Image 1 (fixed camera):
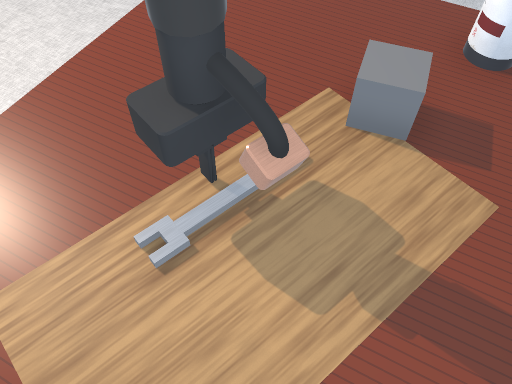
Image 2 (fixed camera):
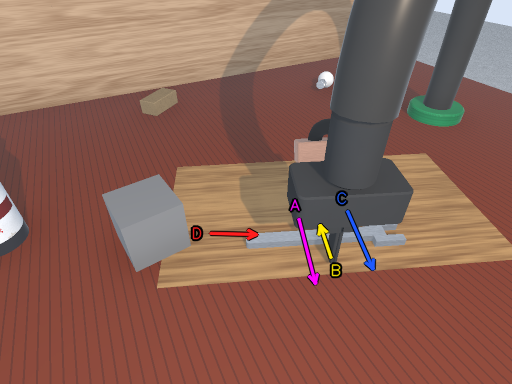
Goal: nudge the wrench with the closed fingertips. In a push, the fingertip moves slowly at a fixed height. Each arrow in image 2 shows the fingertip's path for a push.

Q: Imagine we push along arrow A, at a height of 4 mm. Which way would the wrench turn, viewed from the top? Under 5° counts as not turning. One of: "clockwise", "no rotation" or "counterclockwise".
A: counterclockwise
